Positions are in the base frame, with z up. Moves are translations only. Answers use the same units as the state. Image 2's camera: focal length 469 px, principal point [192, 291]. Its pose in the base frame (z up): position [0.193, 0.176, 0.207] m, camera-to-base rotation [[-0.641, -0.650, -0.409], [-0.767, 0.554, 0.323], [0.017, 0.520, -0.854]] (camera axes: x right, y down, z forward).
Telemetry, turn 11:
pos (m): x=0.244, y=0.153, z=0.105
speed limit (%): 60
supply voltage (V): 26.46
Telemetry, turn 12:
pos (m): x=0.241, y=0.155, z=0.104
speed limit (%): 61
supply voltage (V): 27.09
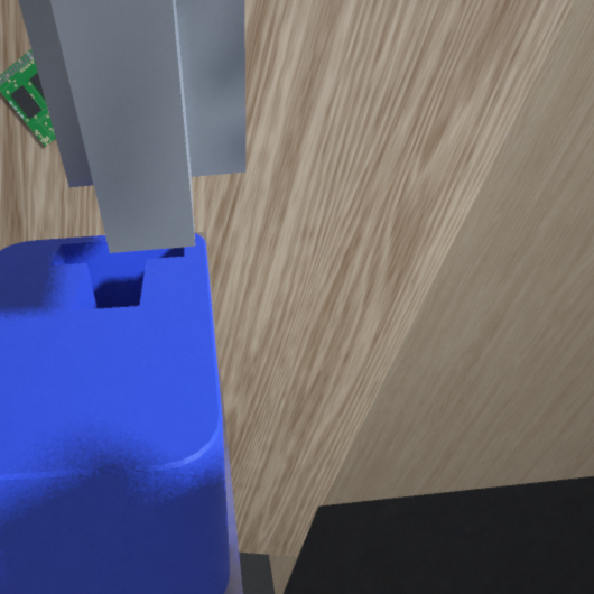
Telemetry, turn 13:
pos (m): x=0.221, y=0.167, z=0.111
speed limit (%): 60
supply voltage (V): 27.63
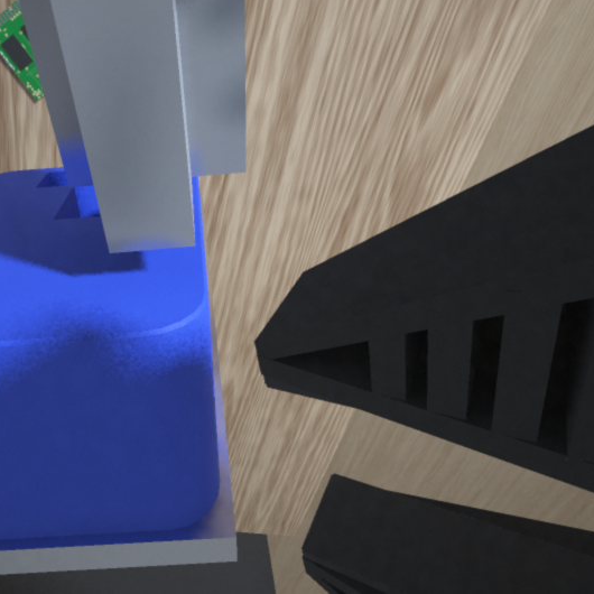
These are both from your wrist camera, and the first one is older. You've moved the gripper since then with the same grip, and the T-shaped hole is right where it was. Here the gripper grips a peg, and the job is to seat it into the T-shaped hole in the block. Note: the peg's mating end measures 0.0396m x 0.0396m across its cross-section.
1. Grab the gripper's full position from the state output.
x=0.221, y=0.167, z=0.111
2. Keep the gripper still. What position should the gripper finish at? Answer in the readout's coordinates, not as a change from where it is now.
x=0.221, y=0.167, z=0.111
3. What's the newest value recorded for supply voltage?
27.63 V
